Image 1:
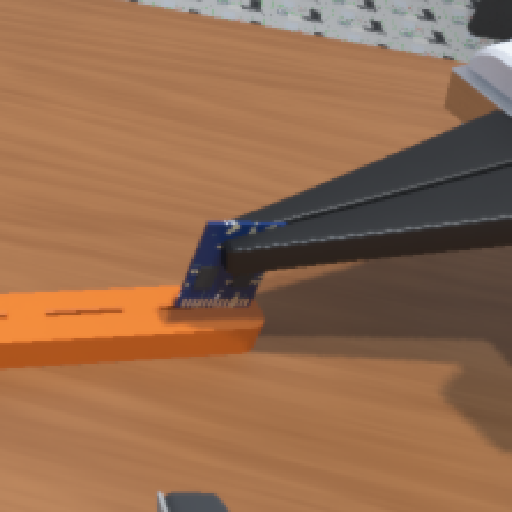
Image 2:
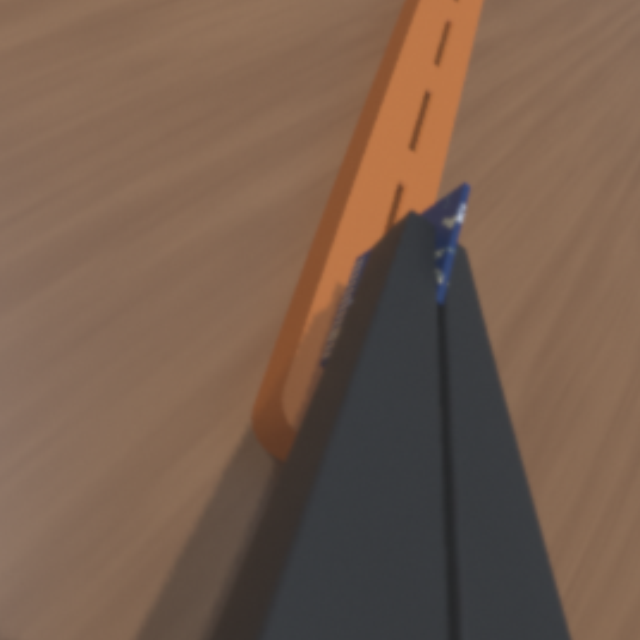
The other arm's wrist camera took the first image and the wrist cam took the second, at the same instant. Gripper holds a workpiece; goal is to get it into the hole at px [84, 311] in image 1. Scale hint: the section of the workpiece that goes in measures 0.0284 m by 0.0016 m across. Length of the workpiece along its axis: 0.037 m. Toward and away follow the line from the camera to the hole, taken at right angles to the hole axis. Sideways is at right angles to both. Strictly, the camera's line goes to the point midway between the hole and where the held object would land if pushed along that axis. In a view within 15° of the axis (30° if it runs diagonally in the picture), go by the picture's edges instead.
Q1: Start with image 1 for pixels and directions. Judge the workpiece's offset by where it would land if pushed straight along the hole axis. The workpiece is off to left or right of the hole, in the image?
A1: Right
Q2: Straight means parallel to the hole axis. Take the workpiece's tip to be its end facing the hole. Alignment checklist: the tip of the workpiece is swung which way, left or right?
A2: left
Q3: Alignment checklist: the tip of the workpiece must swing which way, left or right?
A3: right
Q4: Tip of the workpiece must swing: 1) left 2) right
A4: 2
